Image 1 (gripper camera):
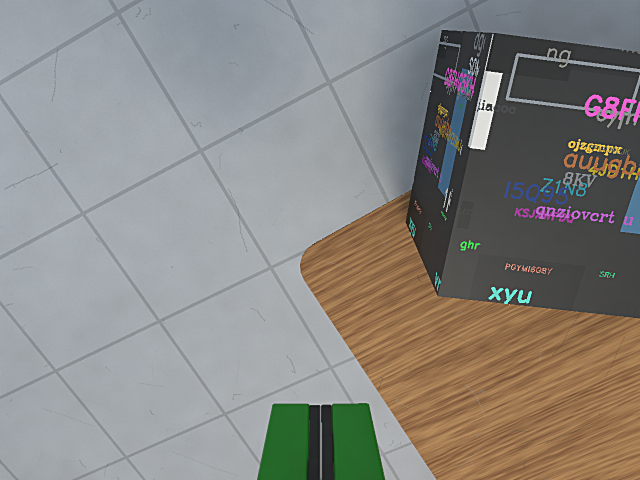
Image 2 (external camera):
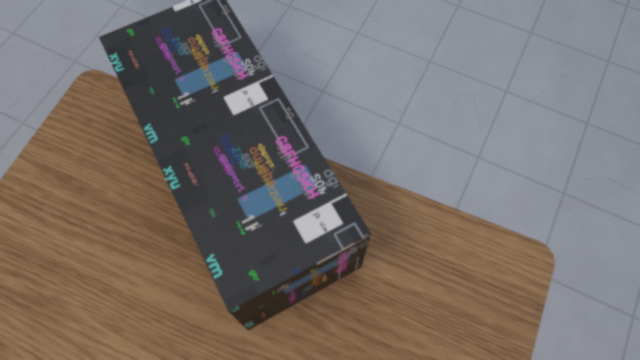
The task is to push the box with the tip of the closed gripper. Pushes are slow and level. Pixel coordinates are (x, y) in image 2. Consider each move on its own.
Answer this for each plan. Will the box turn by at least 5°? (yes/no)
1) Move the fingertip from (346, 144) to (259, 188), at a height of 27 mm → yes
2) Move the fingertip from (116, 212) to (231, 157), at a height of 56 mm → yes
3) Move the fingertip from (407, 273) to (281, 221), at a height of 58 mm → yes
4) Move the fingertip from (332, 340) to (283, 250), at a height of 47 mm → no
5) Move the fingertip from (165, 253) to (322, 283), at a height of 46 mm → yes
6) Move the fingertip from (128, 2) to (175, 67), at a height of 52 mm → no
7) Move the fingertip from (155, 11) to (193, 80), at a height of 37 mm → no
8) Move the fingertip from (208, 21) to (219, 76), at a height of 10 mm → no
